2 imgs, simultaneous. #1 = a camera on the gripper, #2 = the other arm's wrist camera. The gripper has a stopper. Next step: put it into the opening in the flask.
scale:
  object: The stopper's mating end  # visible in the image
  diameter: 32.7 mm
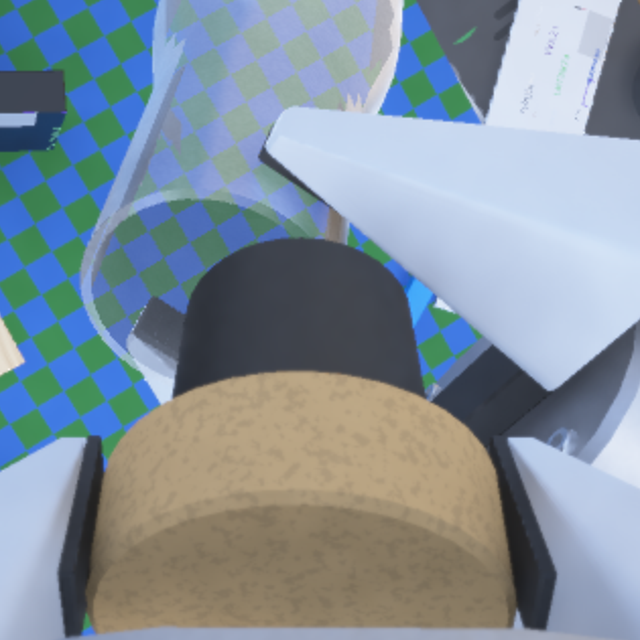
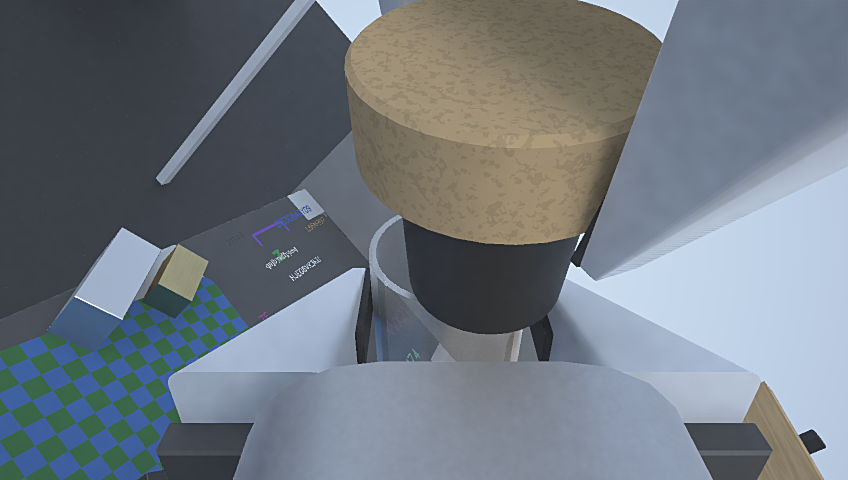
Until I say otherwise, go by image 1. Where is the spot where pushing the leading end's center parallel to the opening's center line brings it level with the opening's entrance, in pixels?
(299, 310)
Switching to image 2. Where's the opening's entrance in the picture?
(451, 249)
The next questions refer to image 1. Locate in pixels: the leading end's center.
(297, 324)
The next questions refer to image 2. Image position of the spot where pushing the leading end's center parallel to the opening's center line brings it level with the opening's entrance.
(483, 283)
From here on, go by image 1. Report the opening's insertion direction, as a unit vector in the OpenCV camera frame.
[0.15, -0.67, 0.73]
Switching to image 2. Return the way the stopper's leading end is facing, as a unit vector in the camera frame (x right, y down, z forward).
[0.01, 0.71, 0.71]
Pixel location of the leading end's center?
(484, 272)
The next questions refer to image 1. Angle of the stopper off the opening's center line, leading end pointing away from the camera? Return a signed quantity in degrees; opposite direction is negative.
-3
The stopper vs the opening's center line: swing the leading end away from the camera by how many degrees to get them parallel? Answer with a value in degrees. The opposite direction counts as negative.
+3
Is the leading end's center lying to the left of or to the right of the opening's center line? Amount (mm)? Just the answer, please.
right, 12.8 mm
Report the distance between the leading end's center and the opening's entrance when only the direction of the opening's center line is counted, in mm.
3.0 mm
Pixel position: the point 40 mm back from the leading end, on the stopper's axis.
(297, 574)
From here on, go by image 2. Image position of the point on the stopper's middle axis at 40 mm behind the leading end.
(503, 90)
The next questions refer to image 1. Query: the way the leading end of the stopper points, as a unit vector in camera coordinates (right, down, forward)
[0.05, -0.73, 0.69]
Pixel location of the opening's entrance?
(207, 300)
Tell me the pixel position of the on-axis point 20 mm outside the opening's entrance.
(182, 397)
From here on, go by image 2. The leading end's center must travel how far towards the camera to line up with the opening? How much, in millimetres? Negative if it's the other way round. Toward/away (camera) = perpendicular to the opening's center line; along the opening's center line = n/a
-10.6
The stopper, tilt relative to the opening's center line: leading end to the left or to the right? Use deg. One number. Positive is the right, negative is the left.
0
